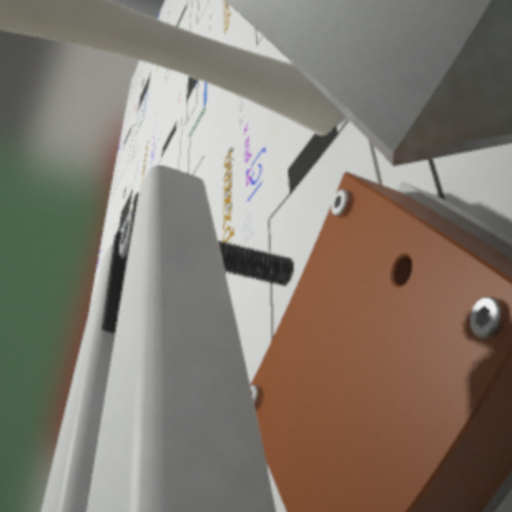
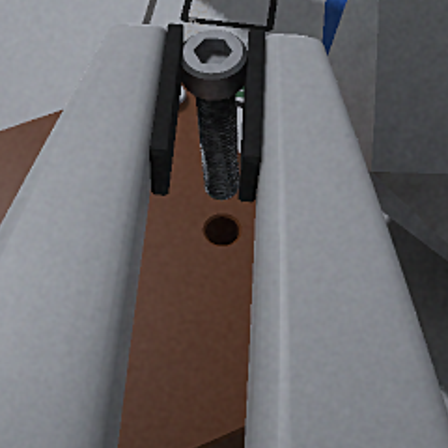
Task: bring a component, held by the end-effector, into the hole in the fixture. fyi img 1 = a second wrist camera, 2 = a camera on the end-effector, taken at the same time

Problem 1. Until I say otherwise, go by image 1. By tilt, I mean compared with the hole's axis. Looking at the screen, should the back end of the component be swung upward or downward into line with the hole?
upward

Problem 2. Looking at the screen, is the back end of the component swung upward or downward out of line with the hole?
downward

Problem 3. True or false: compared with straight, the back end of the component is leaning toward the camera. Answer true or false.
false

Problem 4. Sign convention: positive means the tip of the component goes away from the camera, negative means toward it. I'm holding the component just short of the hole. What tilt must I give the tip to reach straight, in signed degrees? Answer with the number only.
2

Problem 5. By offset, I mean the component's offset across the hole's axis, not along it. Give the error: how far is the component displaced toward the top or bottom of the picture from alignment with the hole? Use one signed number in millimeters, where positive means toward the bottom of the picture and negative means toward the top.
+4.7 mm

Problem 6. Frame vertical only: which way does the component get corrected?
Toward the top

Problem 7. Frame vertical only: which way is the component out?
Toward the bottom

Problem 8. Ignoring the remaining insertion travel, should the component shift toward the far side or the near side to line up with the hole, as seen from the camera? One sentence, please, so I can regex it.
It should shift toward the far side.
